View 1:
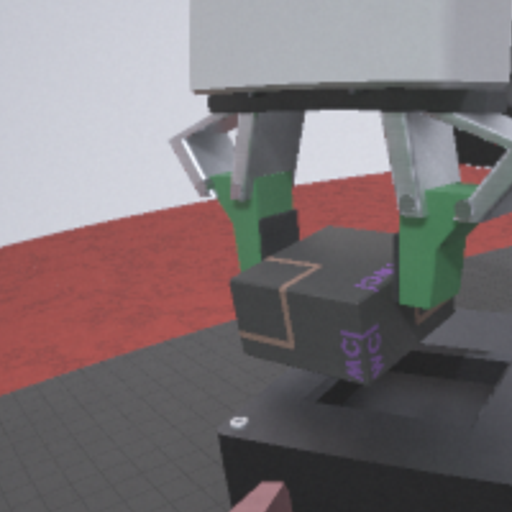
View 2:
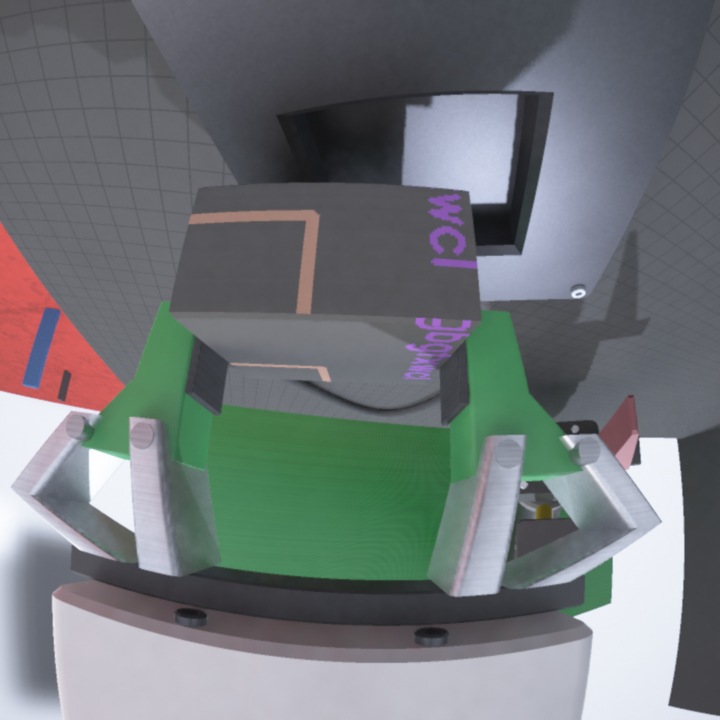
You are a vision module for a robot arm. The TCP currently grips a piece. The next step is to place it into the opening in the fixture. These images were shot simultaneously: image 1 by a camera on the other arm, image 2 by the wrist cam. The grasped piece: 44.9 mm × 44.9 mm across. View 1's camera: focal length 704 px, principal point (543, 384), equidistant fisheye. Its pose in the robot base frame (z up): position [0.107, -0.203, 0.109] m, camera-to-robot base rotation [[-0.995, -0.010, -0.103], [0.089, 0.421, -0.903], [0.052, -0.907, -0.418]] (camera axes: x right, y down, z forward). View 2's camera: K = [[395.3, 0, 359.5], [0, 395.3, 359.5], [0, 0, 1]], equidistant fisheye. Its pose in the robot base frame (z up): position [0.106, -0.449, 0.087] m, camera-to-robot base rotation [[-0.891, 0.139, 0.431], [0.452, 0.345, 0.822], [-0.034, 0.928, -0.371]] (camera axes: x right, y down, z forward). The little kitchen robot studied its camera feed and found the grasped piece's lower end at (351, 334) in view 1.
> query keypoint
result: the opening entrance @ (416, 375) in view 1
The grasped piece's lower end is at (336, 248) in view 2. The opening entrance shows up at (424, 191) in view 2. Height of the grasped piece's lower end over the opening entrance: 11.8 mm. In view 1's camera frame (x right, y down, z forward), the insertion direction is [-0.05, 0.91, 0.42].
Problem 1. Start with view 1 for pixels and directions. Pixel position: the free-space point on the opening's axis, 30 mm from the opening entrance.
(415, 276)

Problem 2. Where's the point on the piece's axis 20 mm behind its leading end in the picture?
(342, 270)

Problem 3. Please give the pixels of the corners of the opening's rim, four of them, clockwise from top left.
(311, 398), (376, 340), (510, 356), (469, 421)

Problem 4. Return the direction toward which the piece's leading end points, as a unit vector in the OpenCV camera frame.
[0.00, 0.85, 0.53]

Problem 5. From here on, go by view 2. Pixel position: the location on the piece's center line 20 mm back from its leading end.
(330, 339)

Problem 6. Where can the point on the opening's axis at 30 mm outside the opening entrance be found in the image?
(433, 313)

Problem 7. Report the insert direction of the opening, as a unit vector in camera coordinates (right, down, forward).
[0.03, -0.93, 0.37]

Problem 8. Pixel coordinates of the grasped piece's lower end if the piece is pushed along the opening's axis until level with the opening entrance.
(340, 208)

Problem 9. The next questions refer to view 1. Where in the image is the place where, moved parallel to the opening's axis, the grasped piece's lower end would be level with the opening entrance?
(353, 371)

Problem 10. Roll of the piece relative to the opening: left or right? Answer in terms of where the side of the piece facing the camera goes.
left

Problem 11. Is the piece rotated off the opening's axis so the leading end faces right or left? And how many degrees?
right, 4.4°

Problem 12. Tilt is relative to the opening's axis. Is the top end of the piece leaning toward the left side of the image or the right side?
Left side

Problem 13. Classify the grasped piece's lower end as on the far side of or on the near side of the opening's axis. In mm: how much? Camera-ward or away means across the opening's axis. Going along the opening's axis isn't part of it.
far side, 5.2 mm

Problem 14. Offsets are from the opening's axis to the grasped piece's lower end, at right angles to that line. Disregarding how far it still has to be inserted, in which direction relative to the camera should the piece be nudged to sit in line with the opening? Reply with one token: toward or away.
toward

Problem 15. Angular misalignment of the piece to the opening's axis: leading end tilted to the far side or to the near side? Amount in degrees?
far side, 6.2°

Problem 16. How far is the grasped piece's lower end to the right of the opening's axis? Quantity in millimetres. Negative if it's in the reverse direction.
-18.7

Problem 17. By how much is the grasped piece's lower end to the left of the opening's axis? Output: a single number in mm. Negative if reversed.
18.7

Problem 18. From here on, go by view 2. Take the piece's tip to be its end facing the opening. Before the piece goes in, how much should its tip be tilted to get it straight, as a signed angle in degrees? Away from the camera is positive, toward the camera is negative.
+7.6°

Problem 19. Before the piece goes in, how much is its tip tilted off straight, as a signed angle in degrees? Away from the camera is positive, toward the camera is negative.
-7.6°
